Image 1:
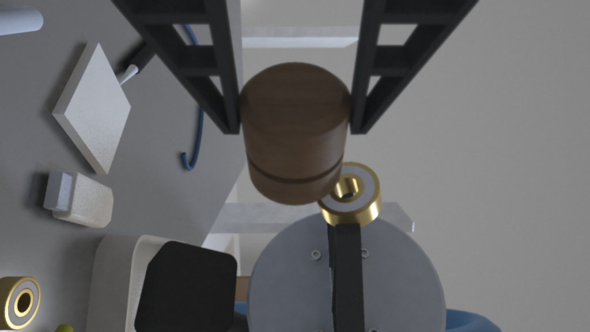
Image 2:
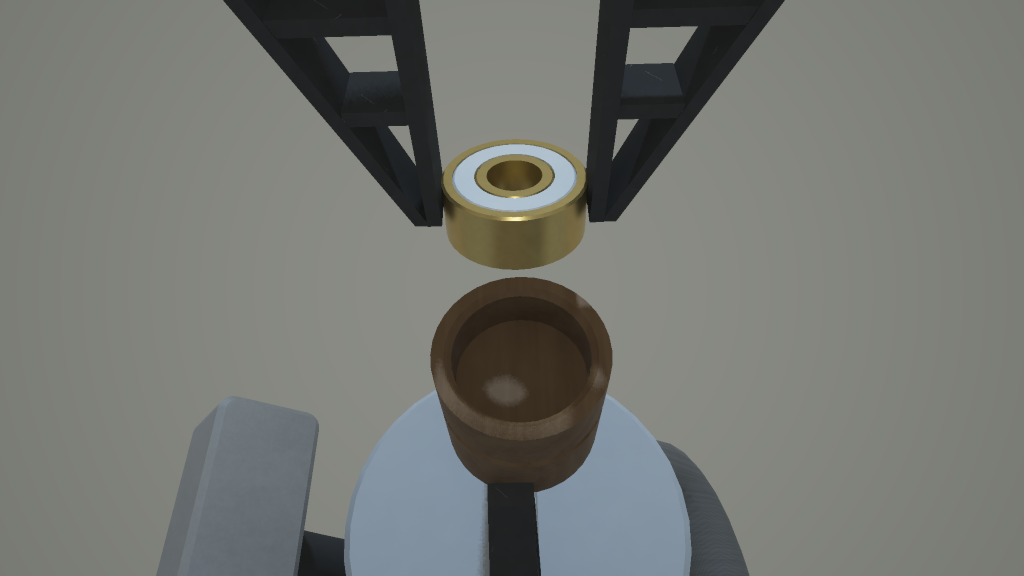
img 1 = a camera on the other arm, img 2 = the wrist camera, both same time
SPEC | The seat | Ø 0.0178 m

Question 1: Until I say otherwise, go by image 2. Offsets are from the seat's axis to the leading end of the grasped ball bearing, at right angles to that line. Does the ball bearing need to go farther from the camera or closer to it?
Closer to the camera, by 13.6 mm.
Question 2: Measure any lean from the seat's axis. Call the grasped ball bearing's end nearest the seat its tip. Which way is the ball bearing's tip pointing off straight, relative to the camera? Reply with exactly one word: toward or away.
toward
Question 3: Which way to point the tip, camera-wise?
Away from the camera.
